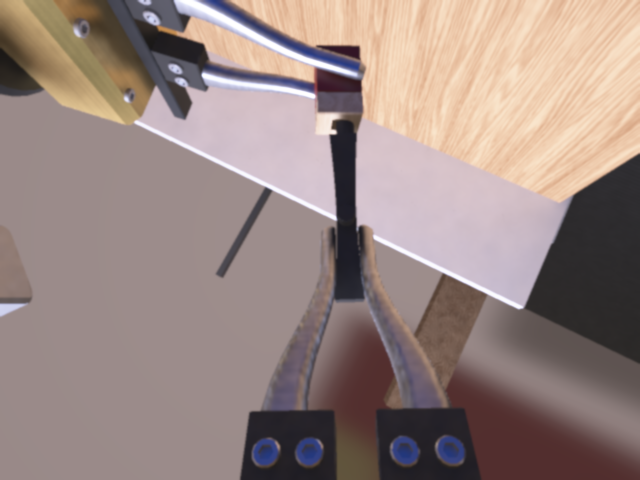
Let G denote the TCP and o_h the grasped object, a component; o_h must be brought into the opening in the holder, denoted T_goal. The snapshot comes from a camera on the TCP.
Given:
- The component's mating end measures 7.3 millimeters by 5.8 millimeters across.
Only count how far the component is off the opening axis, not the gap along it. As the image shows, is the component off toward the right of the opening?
Yes
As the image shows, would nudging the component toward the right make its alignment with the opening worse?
Yes
